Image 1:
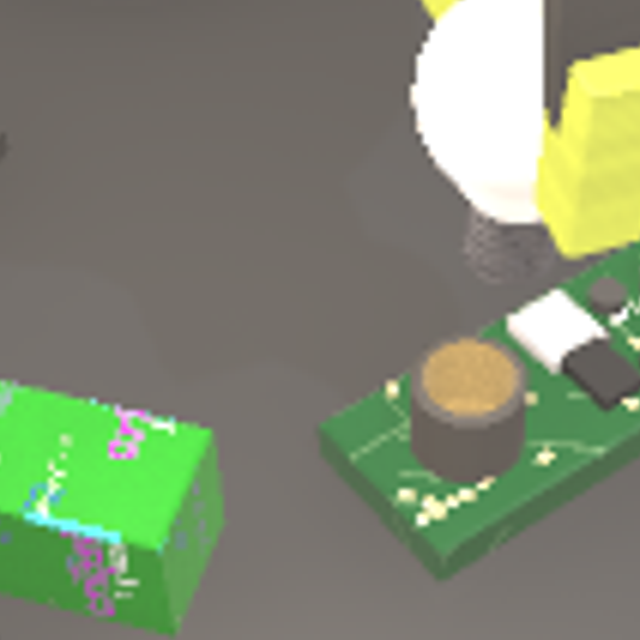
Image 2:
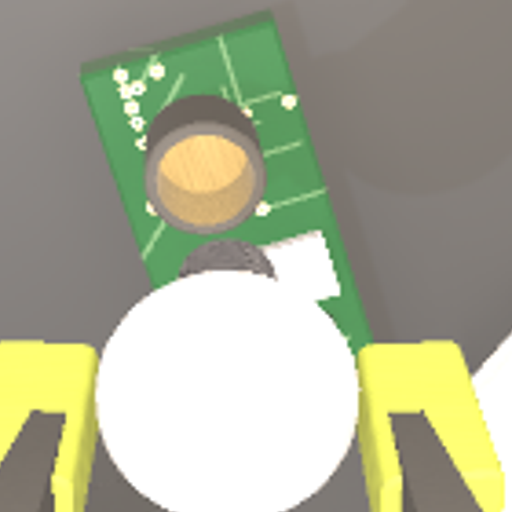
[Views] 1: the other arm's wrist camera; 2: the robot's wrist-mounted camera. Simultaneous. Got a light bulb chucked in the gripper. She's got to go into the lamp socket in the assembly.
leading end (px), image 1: (508, 253)
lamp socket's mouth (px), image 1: (469, 377)
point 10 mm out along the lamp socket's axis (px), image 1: (471, 327)
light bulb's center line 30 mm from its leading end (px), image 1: (528, 75)
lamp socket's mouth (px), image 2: (205, 180)
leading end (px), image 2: (227, 281)
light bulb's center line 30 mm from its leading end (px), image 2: (227, 412)
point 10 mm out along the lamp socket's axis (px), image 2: (208, 209)
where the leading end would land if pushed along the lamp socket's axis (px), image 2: (219, 218)
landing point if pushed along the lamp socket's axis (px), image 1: (501, 357)
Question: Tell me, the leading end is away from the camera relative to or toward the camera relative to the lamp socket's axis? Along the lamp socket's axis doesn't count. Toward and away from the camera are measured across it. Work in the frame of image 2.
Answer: away
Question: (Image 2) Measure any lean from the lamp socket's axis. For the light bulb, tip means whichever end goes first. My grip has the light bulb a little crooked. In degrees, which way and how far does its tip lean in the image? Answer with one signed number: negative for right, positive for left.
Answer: -3°
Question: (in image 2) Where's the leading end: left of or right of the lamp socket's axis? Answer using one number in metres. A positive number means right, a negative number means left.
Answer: 0.0013
